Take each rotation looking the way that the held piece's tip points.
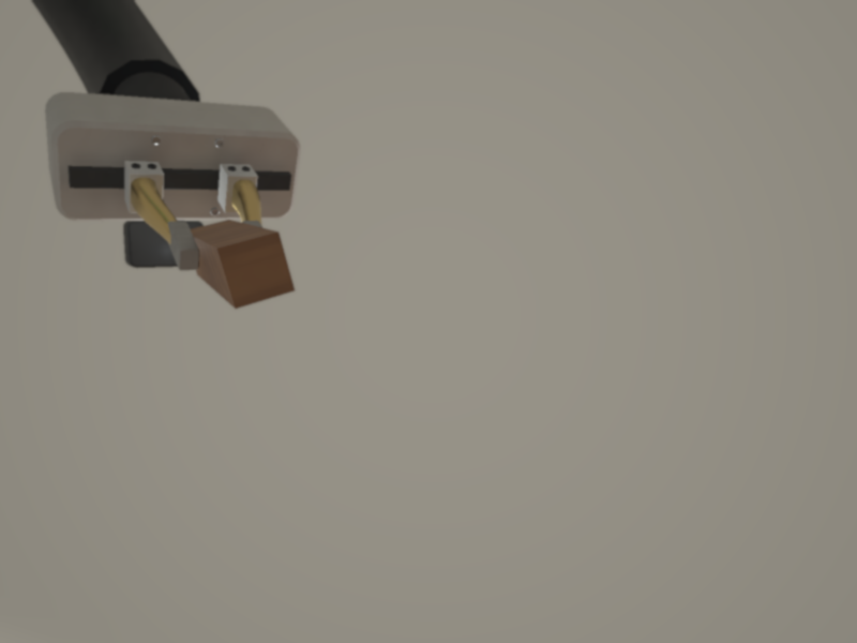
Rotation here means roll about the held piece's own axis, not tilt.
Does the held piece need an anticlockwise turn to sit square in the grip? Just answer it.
Yes

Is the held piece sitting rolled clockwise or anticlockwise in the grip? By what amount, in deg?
Clockwise, 14°
